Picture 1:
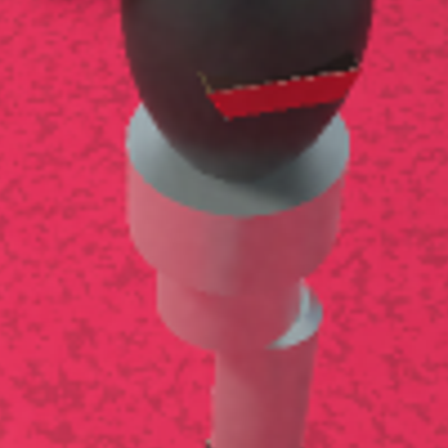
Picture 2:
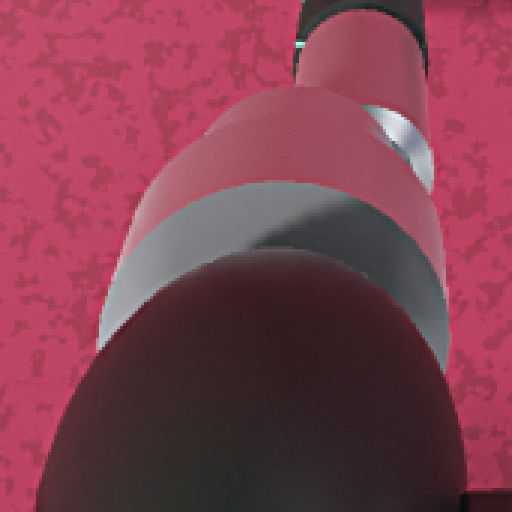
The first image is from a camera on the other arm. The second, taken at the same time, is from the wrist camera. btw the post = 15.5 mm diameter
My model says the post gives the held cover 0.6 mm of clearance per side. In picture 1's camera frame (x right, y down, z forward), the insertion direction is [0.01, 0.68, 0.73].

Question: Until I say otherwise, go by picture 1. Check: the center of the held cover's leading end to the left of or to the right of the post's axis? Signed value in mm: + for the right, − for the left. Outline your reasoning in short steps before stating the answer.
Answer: Leading end at [228, 298], post at [271, 299]
Gap along the axis ≈ 0.4 mm
Pushed straight on, it lands at [228, 300]
Its miss has a component of 42.7 px to the left
Scale that way ≈ 6.8 px/mm
Offset = 42.7 / 6.8 = 6.3 mm
Final answer: -6.3

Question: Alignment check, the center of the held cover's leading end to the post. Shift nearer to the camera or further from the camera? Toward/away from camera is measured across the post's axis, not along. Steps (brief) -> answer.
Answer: Picture 1: leading end at [228, 298], post at [271, 299]
Picture 2: leading end at [295, 184], post at [358, 183]
Let g be the gap along the axis, d the offset away from picture 1's camera, and s the offset to the right in picture 1
s ≈ -6.3 mm
In picture 1 it looks -0.5 mm out along the axis: 0.69 g + 0.72 d + 0.02 s = -0.5
In picture 2 it looks -0.1 mm out along the axis: 0.39 g - 0.9 d + 0.17 s = -0.1
Solving: g = 0.4 mm, d = -0.9 mm
Final answer: Further

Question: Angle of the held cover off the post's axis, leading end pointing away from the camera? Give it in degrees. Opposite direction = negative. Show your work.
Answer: Leading end at [228, 298]
50 mm back along its center line: [245, 13]
If it were straight, that would be at [245, 7]
The difference has a component of 6.8 px nearer to the camera
At about 4.81 px/mm, that's 6.8 / 4.81 = 1.4 mm
Its rear end leans asin(1.4 / 50) = 2° that way, so its leading end points further from the camera
Final answer: 2

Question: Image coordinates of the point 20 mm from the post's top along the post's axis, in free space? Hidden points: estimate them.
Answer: [280, 198]

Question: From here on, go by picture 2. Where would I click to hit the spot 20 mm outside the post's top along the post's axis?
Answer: [357, 272]

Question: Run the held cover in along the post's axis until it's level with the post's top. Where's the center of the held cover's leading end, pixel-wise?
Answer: [295, 182]

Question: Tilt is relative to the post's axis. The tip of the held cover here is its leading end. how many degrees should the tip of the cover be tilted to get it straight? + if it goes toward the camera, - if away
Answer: -2°

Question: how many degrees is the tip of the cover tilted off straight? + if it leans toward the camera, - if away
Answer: +2°
